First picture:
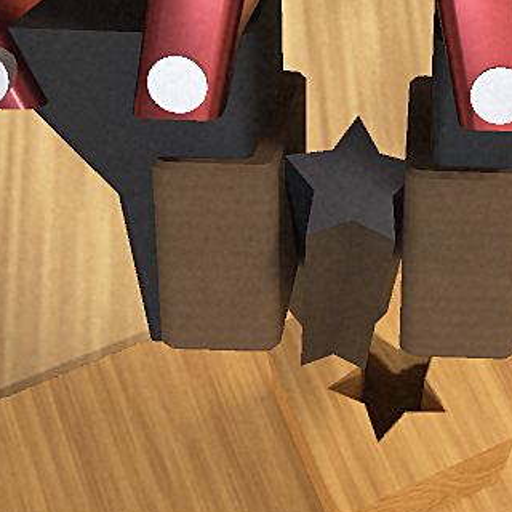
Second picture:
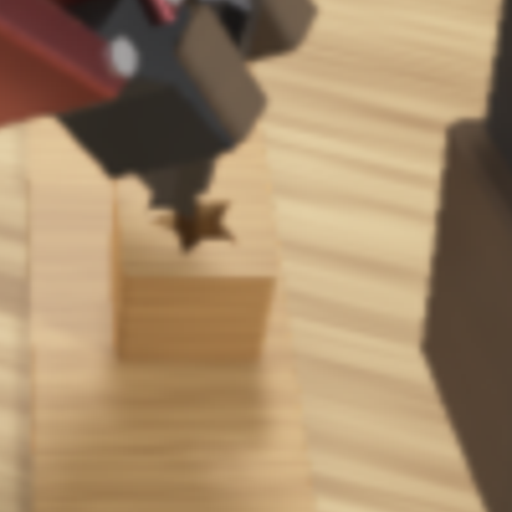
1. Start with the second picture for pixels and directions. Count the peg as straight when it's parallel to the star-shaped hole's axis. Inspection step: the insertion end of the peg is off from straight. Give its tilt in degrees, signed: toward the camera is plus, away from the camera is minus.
2°
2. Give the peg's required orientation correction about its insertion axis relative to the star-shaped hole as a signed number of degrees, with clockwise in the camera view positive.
-27°
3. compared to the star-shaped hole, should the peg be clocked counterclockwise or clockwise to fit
counterclockwise
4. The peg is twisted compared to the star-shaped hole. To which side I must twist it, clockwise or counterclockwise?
Counterclockwise
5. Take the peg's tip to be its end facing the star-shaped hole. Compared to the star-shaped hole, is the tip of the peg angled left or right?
Left.
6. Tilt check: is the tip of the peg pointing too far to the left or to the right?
left
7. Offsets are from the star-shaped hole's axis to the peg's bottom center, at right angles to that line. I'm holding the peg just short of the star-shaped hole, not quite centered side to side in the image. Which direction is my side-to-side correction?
Rightward.
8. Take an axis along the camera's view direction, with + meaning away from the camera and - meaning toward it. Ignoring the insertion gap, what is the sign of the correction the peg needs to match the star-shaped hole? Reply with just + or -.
+
